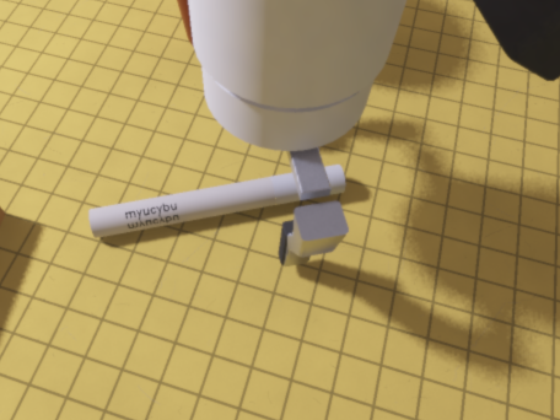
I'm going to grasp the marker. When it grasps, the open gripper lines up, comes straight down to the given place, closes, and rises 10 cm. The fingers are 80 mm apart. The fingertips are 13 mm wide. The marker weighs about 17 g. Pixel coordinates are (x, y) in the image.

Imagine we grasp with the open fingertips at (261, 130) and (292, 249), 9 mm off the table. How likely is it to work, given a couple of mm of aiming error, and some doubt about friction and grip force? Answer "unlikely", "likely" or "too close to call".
too close to call
